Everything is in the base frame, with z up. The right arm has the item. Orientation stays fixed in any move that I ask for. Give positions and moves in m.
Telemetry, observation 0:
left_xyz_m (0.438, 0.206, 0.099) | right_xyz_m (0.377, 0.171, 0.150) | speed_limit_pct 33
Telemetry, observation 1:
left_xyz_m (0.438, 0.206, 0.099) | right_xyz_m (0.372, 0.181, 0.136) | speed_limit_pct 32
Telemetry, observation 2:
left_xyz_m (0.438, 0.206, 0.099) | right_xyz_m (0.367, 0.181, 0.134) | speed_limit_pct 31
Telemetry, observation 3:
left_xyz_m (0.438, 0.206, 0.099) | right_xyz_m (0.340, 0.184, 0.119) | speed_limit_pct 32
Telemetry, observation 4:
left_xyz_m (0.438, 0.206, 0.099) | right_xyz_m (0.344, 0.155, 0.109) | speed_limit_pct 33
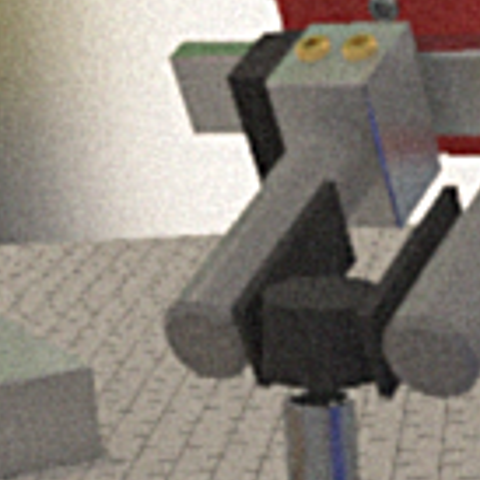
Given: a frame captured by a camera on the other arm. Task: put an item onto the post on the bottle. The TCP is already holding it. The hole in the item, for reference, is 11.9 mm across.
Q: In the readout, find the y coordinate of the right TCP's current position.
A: 0.155

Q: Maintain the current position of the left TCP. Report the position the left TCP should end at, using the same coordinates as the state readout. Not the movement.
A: (0.438, 0.206, 0.099)
